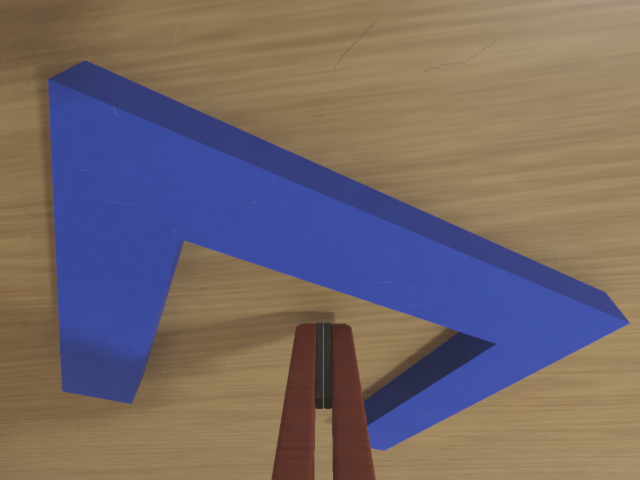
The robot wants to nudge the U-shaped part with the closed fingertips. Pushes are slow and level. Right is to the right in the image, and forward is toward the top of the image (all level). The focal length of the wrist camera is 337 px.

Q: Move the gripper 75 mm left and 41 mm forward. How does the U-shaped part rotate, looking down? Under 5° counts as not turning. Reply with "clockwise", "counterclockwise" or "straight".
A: straight

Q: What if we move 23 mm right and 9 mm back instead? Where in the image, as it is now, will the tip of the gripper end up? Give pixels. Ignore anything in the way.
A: [384, 343]

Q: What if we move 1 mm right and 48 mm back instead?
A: [324, 390]
